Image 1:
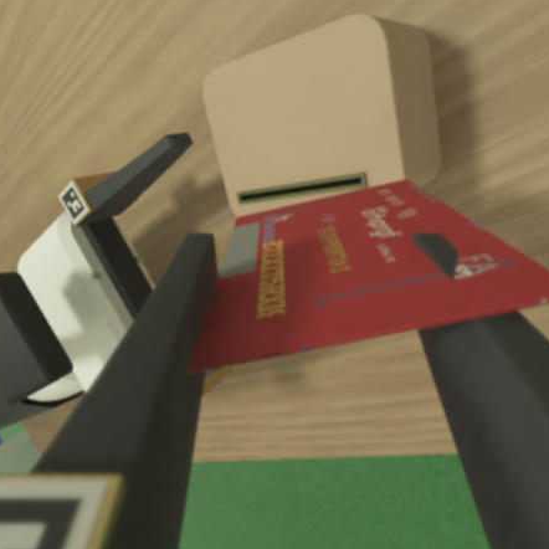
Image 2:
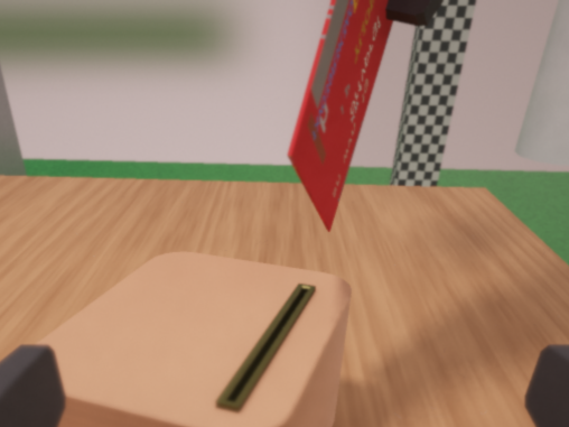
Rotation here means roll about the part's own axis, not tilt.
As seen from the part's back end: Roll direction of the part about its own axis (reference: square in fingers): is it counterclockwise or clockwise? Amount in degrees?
12.8 degrees counterclockwise
